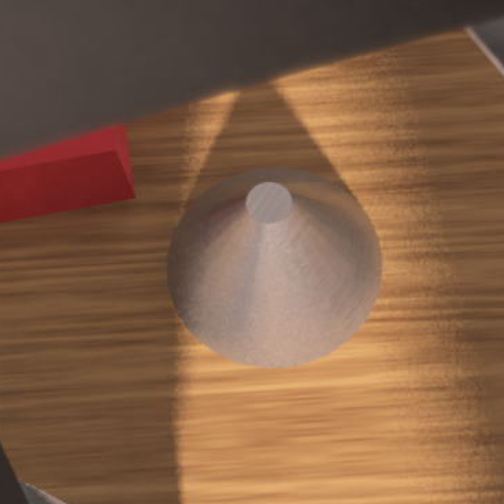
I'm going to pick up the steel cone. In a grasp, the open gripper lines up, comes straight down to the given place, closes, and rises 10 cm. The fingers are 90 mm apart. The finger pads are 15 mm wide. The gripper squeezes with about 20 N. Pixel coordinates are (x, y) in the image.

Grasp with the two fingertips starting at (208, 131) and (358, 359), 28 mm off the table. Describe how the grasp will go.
It slips out of the fingers as they lift.
